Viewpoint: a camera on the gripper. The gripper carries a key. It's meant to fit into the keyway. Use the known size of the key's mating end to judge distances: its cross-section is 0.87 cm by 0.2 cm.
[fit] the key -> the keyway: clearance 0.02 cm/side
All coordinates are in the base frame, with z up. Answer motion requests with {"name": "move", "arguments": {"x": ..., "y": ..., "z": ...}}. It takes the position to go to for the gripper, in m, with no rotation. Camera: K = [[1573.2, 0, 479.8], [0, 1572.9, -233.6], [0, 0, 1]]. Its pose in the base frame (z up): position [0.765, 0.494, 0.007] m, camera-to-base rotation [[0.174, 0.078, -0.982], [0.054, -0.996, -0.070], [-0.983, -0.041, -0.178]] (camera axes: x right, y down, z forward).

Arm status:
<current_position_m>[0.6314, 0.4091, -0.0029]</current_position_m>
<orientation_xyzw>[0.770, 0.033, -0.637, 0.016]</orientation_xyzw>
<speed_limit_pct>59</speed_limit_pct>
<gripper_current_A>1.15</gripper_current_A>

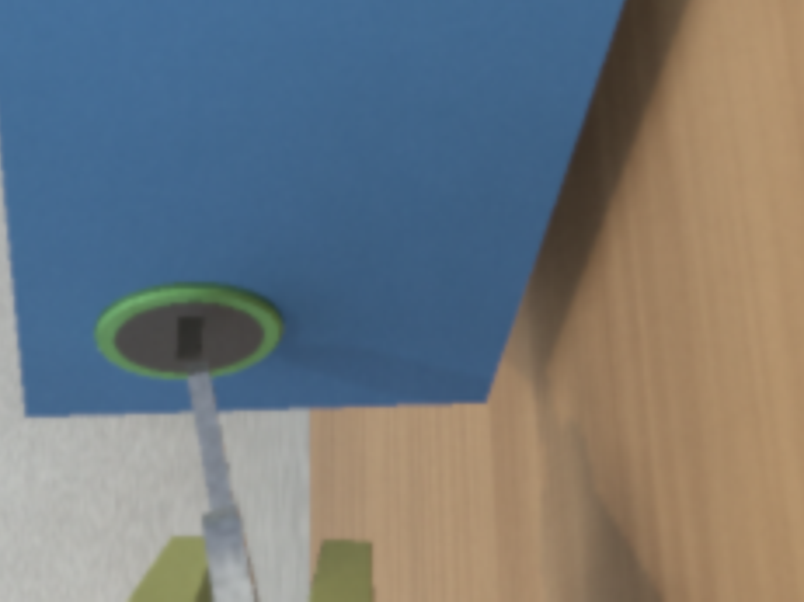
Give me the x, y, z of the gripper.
[0.6314, 0.4091, -0.0029]
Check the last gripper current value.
1.15 A
